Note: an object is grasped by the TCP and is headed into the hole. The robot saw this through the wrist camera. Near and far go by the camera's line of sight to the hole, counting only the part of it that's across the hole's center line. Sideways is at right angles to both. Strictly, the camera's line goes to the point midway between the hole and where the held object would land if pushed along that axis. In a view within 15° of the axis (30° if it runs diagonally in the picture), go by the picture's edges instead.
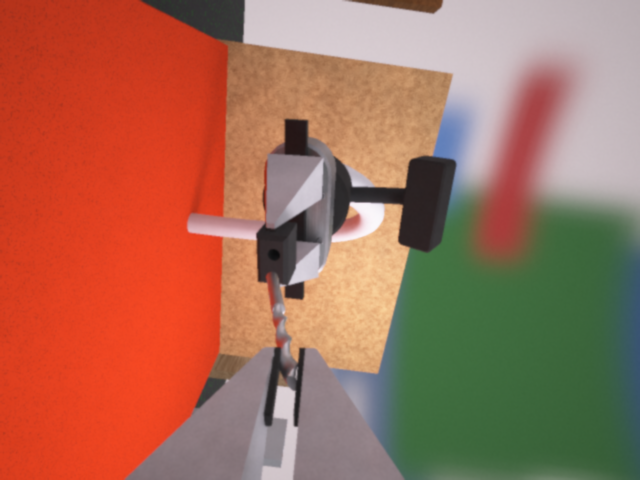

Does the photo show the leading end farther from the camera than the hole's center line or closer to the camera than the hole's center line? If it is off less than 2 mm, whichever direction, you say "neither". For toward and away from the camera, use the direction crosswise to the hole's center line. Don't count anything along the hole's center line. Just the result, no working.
Farther
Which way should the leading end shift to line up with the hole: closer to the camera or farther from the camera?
Closer
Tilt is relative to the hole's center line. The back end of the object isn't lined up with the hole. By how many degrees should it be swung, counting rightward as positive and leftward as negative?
-14°
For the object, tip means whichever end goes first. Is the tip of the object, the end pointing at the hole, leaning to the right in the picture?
No
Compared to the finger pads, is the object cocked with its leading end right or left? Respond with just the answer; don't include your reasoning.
Left
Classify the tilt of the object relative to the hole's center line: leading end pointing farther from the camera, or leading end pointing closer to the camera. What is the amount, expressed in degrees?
Farther, 16°
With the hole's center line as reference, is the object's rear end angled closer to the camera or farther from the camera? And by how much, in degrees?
Closer, 16°
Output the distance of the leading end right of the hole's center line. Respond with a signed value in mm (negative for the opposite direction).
+5
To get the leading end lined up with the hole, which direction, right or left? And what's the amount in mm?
Left, 5 mm
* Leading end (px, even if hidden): [271, 276]
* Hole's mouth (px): [273, 254]
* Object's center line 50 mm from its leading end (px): [281, 327]
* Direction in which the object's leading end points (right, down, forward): [-0.20, -0.27, 0.94]
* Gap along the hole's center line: 11 mm
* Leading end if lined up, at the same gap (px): [267, 264]
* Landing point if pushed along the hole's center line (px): [277, 266]
